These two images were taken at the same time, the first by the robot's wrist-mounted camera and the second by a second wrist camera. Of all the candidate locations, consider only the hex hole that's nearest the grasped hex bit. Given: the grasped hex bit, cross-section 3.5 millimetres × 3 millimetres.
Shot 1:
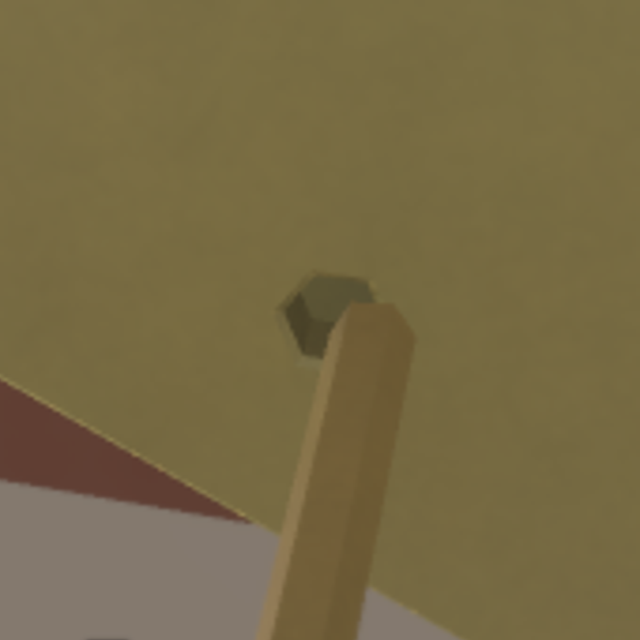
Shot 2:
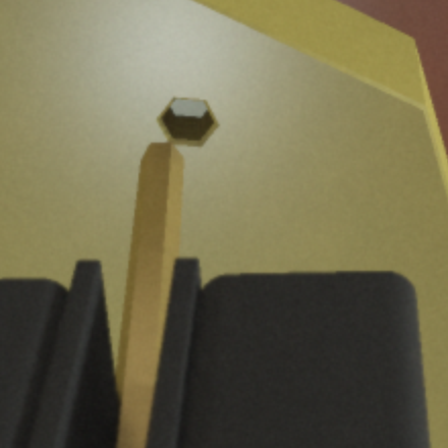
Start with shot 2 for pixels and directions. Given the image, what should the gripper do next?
Tilt the grasped hex bit's rear end 8 degrees away from the camera, pivoting on its leading end. Turn it 9 degrees clockwise, as seen from its rear end. Shift the grasped hex bit 1.7 mm right and 1.5 mm toward the camera. Then slide it straight in.
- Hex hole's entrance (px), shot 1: (333, 323)
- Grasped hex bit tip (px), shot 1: (373, 332)
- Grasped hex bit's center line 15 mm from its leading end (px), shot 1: (325, 552)
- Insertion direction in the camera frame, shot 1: [0.11, -0.45, 0.89]
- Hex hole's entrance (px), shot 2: (187, 122)
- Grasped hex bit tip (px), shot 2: (162, 158)
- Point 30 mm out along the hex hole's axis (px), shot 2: (166, 366)
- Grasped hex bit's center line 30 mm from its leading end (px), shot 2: (144, 364)
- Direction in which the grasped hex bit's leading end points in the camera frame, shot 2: [0.02, -0.42, 0.91]
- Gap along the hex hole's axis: 3.4 mm
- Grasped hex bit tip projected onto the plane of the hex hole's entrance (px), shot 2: (164, 136)
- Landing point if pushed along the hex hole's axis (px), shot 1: (380, 298)

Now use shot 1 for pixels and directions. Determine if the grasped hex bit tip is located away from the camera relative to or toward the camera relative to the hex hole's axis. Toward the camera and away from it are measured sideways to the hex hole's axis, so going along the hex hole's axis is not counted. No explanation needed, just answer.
Toward

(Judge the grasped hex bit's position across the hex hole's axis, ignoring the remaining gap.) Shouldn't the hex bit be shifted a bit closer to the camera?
No
